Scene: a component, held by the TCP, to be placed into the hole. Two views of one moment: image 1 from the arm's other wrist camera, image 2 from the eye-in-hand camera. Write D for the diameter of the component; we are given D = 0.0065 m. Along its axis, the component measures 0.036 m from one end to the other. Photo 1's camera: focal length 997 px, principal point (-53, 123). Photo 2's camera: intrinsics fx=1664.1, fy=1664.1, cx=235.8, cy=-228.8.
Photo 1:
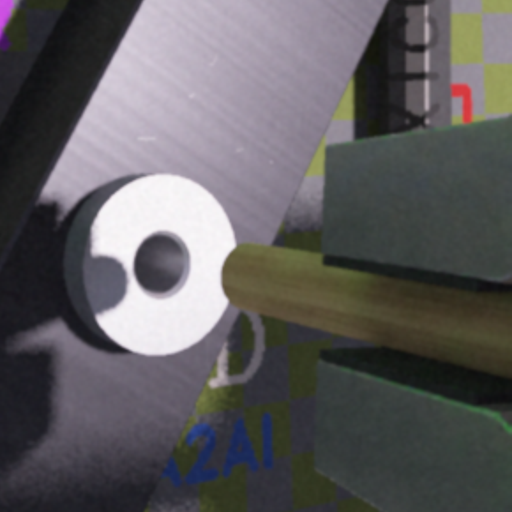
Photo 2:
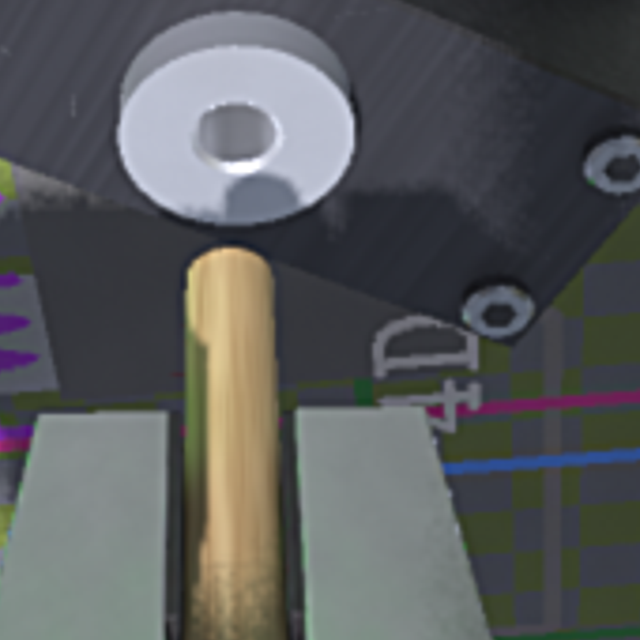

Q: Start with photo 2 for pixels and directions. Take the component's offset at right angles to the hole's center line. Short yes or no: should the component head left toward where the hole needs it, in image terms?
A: No
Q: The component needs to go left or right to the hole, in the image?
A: Right
